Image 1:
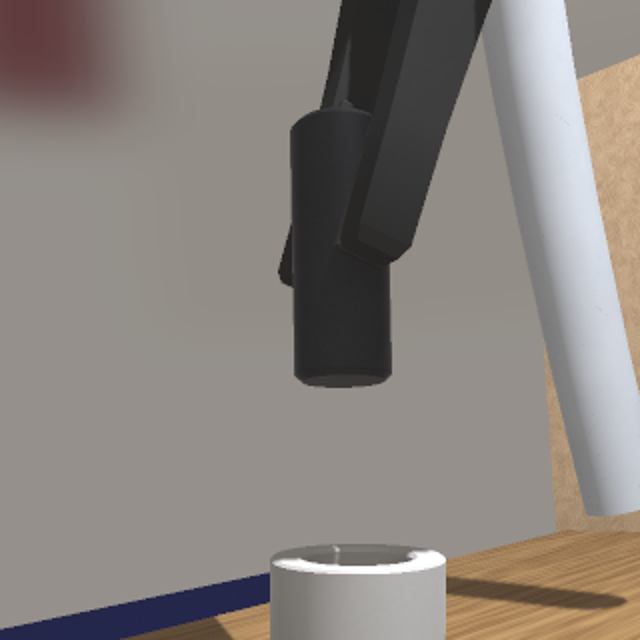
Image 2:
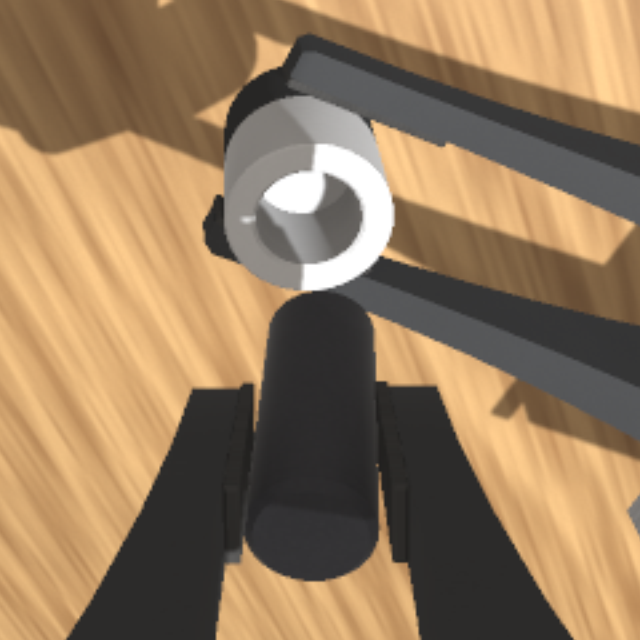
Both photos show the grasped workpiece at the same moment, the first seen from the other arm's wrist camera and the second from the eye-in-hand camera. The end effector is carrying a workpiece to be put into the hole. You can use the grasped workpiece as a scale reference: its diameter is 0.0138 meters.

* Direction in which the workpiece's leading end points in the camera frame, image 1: [0.02, 1.00, -0.04]
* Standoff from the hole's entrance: 24.9 mm
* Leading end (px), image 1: (343, 381)
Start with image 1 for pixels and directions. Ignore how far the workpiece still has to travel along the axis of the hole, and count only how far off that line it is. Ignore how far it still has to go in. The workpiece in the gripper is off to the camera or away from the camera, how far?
To the camera, 0.9 mm.
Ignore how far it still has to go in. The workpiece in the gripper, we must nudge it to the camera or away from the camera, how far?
Away from the camera, 0.9 mm.
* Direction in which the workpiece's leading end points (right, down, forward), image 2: [0.03, -0.43, 0.90]
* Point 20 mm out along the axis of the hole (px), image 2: (319, 296)
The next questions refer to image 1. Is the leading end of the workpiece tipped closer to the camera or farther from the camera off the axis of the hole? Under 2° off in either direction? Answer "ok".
Closer
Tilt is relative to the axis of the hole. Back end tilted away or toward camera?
away
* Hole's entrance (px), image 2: (309, 221)
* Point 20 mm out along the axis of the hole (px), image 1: (357, 416)
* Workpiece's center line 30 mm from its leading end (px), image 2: (313, 493)
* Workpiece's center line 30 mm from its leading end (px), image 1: (339, 171)
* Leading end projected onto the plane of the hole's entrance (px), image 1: (343, 556)
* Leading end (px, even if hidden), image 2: (321, 331)
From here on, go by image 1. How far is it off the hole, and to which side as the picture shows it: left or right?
2.0 mm to the left
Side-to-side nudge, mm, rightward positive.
2.0 mm
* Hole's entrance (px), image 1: (357, 555)
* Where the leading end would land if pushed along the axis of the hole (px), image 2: (309, 233)
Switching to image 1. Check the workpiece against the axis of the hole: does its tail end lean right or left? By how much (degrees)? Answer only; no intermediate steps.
Left, 1°
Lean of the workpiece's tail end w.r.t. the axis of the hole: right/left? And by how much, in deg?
Left, 1°
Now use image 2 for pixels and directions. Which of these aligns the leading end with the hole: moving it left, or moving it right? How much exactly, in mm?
Right, 0.3 mm
